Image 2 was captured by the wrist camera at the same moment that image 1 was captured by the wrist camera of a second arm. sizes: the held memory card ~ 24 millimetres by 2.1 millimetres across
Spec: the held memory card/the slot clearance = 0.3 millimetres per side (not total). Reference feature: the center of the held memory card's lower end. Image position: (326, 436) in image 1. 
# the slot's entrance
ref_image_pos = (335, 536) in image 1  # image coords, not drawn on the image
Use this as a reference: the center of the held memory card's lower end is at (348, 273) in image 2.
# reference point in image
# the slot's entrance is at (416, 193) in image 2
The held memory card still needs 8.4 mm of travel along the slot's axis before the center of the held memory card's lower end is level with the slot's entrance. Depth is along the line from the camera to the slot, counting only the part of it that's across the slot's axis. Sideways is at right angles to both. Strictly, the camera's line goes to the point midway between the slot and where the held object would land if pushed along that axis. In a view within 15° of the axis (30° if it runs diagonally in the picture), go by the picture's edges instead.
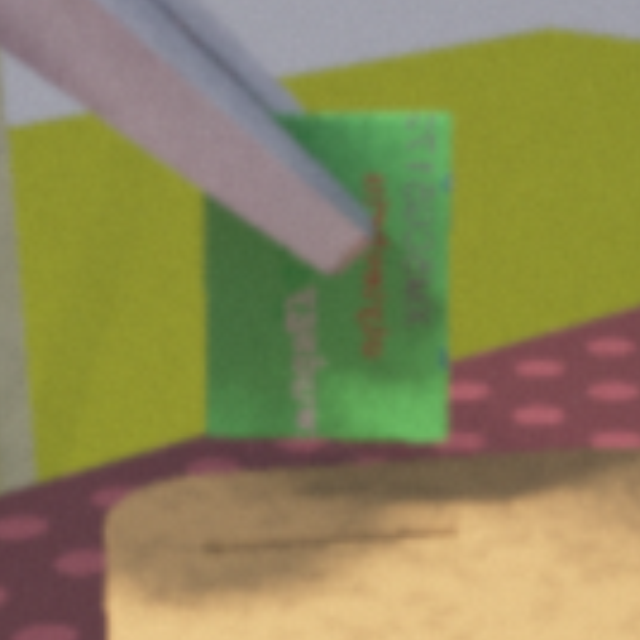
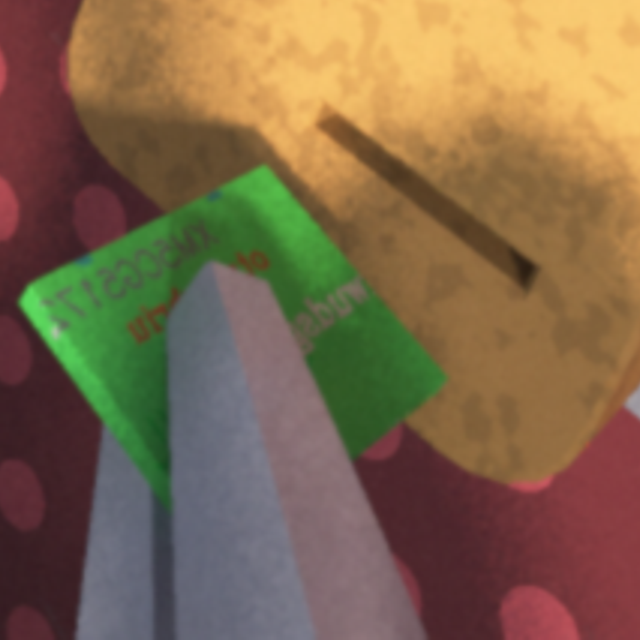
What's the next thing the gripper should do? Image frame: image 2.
Swing the held memory card's rear end 4° closer to the camera, pivoting on its leading end. Turn it 11° counterclockwise, as seen from its rear end. Move the held memory card 2.5 mm up in the image and 5.3 mm closer to the camera. Then push it straight in.
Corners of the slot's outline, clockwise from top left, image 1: (210, 540), (456, 522), (461, 532), (212, 550)
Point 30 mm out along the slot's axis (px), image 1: (325, 239)
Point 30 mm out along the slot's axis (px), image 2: (240, 304)
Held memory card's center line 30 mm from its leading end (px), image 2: (132, 412)
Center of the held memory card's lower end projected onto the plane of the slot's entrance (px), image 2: (392, 244)
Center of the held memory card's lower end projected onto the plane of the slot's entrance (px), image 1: (329, 514)
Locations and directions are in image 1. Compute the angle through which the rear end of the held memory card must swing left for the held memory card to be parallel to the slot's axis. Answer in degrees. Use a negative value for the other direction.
+2
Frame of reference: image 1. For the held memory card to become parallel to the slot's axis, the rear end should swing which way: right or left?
Left
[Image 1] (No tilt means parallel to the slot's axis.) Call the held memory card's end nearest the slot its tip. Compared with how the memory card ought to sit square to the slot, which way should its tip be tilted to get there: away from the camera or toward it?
Away from the camera
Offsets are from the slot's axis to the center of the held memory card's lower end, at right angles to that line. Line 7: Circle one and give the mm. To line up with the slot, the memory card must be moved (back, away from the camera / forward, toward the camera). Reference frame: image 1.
Forward, toward the camera, 5.8 mm
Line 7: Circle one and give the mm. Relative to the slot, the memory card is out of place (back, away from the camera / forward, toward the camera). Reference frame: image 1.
Back, away from the camera, 5.8 mm
